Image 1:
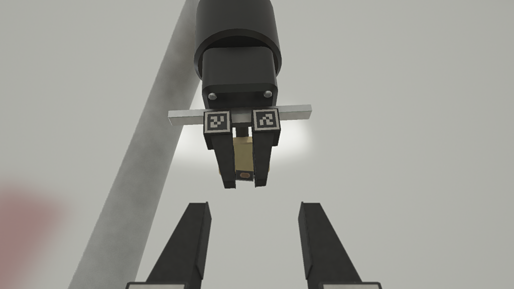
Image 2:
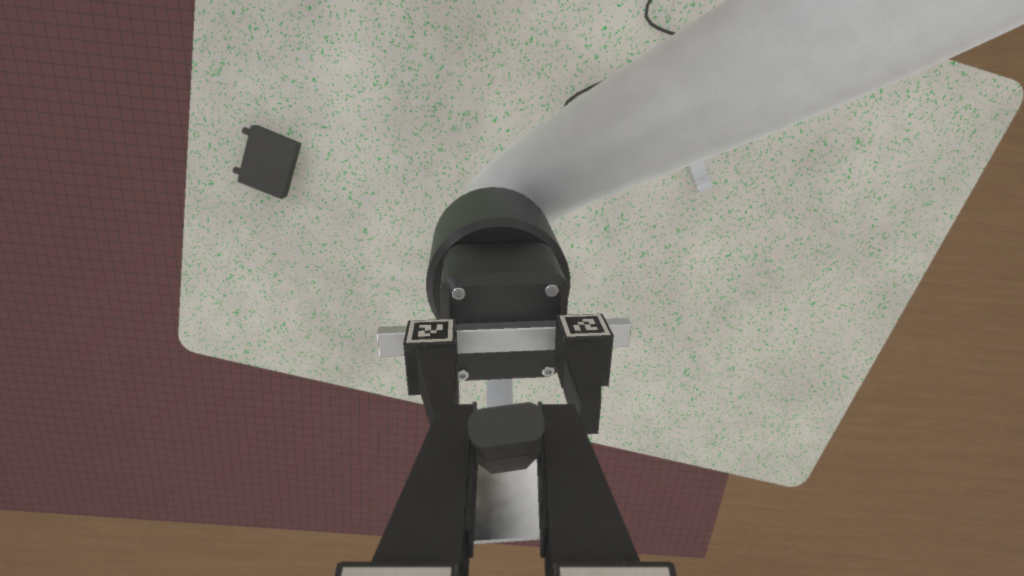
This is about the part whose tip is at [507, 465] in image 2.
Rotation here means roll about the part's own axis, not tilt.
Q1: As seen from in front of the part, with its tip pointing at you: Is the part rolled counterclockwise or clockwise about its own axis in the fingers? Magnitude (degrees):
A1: clockwise, 8 degrees
